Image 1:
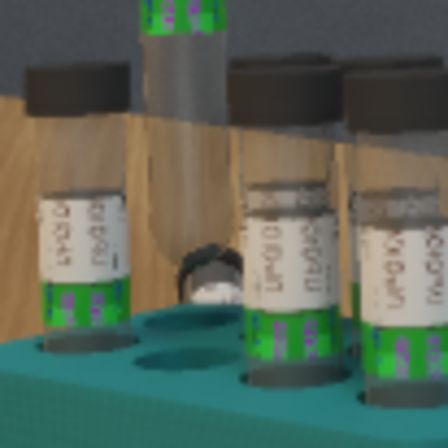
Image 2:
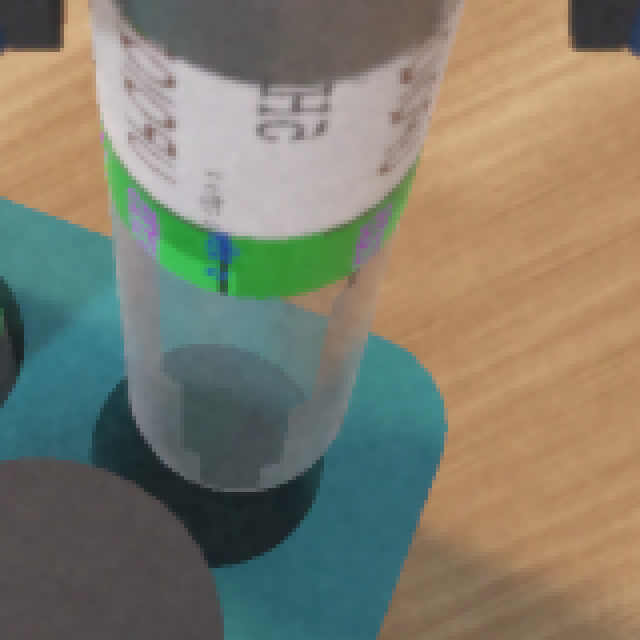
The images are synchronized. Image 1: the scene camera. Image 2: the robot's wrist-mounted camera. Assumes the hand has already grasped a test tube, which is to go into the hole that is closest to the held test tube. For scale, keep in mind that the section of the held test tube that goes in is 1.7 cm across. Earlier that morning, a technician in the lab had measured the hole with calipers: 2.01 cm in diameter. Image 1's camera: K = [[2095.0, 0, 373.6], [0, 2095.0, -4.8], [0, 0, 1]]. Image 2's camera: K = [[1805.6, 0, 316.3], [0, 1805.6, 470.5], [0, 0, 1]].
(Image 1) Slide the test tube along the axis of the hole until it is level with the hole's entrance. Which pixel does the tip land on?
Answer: (195, 318)

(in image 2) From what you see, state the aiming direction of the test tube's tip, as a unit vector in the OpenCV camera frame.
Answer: [-0.07, 0.27, 0.96]

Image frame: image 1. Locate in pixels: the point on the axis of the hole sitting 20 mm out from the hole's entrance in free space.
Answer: (188, 222)

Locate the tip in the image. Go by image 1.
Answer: (193, 266)

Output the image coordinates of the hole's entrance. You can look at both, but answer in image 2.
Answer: (207, 453)

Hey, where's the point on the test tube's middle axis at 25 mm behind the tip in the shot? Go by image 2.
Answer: (246, 303)

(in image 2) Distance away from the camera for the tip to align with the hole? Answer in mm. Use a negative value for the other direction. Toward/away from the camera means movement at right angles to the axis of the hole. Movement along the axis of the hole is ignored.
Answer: -0.5

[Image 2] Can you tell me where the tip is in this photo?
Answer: (236, 413)

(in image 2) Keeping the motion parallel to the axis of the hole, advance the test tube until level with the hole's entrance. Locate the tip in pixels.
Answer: (233, 449)

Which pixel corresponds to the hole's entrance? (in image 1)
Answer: (192, 320)

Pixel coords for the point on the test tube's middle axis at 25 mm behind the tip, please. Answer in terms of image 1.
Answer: (188, 144)

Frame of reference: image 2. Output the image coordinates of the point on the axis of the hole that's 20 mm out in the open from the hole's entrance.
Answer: (210, 381)

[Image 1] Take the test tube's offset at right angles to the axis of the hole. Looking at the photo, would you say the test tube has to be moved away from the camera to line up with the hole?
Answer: No

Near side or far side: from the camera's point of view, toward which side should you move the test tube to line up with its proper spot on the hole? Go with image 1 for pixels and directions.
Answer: Near side
